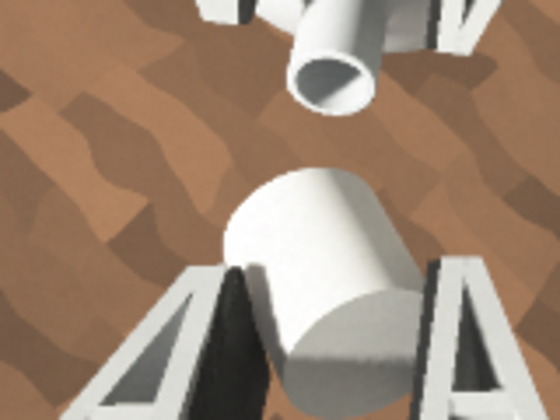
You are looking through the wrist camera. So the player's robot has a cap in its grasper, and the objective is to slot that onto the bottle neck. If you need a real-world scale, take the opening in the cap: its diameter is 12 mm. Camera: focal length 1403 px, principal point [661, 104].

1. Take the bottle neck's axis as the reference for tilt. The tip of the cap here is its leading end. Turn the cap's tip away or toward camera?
toward

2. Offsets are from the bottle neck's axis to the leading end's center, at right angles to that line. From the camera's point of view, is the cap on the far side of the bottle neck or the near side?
The far side

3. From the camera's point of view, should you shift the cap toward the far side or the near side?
The near side

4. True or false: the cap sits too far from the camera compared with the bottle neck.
True

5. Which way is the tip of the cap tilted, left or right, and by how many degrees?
Left, 25 degrees
